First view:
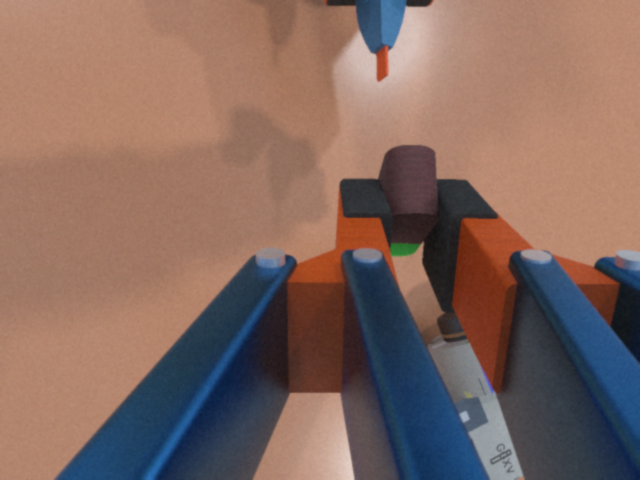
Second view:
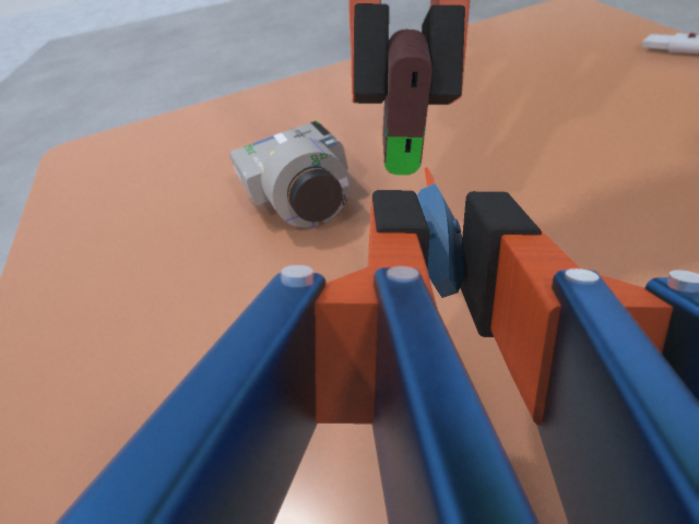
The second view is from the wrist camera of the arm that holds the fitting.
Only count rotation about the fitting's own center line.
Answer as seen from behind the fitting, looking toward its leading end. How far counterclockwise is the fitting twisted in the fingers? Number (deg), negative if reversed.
+29

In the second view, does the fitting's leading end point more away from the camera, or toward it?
away

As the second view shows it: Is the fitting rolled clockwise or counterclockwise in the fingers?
counterclockwise

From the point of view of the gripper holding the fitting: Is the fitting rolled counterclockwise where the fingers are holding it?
yes
